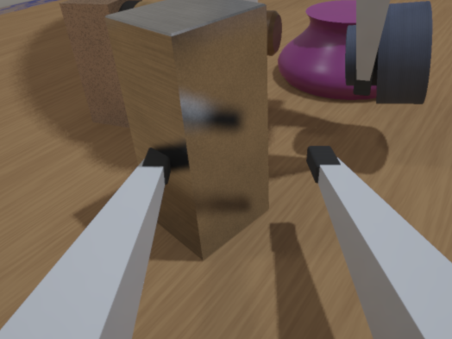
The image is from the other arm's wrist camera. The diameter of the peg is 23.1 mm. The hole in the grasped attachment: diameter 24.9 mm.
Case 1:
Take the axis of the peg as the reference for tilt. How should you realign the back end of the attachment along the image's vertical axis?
Tilt it down
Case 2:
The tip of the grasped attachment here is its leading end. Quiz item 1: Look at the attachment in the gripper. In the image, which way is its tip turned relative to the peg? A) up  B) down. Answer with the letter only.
B
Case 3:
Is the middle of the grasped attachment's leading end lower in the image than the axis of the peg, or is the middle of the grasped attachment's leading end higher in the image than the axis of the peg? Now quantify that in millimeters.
Lower, 9 mm
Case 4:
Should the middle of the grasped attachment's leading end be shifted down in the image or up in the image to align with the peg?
Up
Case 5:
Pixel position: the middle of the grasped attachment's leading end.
(347, 56)
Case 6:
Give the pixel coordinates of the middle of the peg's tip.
(277, 33)
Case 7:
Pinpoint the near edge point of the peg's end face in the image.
(273, 33)
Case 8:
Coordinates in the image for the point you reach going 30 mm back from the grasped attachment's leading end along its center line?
(413, 54)
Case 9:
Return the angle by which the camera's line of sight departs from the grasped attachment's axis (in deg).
86°
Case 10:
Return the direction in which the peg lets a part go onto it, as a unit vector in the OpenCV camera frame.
[-0.93, -0.13, 0.33]
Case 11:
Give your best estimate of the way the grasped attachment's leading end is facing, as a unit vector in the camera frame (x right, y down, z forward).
[-0.94, -0.04, 0.35]
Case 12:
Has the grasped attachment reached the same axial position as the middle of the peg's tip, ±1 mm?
No
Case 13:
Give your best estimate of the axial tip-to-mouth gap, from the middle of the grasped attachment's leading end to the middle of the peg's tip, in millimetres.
36 mm
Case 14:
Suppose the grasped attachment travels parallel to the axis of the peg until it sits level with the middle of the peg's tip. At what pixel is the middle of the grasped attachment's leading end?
(277, 51)
